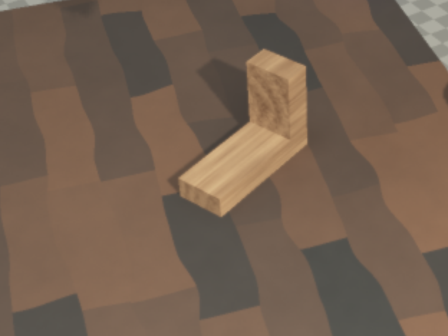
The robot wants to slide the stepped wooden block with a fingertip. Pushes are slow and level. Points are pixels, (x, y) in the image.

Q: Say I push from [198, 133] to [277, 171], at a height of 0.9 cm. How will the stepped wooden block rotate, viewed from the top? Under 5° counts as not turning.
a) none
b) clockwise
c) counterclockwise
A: c
